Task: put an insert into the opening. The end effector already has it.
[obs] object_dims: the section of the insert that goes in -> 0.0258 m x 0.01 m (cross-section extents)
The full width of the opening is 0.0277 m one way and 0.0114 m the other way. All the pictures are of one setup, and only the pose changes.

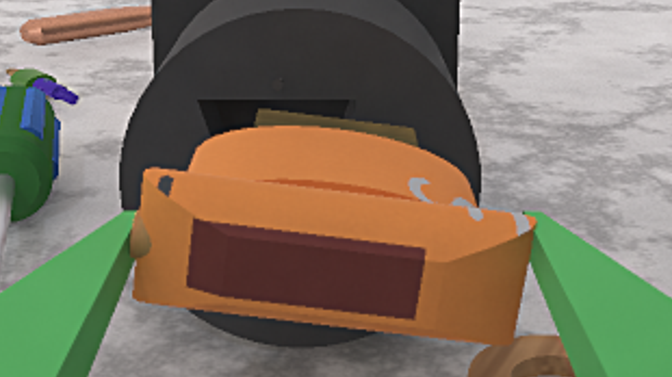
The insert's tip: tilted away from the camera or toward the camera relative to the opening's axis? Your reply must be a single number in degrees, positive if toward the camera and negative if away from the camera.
0.0
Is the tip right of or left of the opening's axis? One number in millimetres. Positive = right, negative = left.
9.4
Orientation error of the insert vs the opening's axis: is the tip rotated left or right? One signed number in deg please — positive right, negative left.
0.0
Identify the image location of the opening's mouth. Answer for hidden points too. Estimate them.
(278, 131)
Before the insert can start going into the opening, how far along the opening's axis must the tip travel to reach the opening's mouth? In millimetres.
7.0 mm

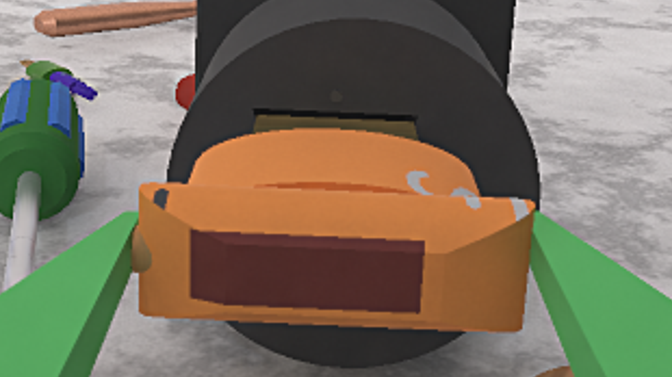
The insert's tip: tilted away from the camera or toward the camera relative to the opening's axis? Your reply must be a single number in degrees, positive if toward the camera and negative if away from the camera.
-0.1
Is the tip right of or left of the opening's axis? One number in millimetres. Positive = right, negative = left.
0.0
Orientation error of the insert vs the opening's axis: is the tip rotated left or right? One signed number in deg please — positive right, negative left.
0.1
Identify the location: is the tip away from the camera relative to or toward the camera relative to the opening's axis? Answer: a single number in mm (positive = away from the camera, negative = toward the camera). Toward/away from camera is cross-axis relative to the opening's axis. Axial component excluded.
0.0
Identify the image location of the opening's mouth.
(333, 144)
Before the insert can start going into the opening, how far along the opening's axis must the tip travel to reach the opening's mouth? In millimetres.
0.8 mm

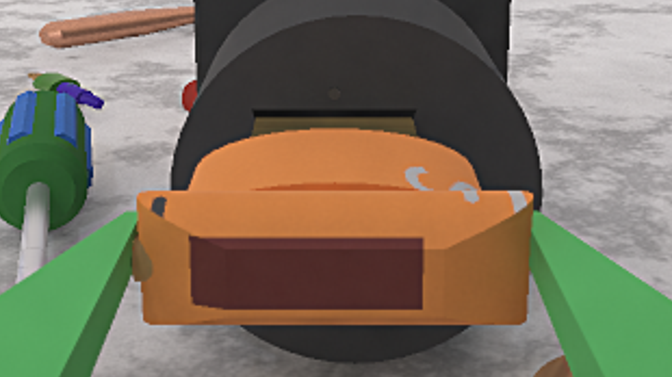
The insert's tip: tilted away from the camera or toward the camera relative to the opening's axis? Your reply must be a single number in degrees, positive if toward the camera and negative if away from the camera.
0.0
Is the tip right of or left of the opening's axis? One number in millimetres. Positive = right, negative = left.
0.0
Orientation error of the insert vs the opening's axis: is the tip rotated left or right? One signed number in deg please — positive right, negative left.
0.0
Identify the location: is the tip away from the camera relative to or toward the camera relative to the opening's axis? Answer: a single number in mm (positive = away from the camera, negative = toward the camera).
0.0
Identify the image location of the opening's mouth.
(334, 141)
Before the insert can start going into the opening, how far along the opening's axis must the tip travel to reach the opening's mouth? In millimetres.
1.9 mm

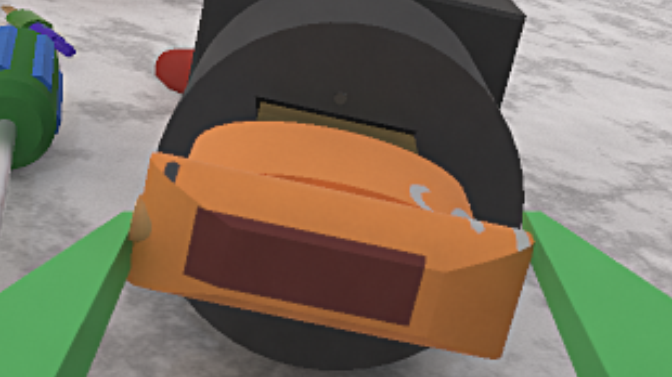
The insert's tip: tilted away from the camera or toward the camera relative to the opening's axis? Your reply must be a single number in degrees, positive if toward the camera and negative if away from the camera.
0.0
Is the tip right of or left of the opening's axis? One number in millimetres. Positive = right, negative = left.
0.3
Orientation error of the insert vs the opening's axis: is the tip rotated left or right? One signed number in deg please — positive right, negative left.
0.0
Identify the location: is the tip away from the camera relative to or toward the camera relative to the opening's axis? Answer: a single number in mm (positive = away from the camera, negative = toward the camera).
-0.4
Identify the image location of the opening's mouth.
(328, 145)
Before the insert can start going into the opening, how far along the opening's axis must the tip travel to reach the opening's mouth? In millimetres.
1.1 mm
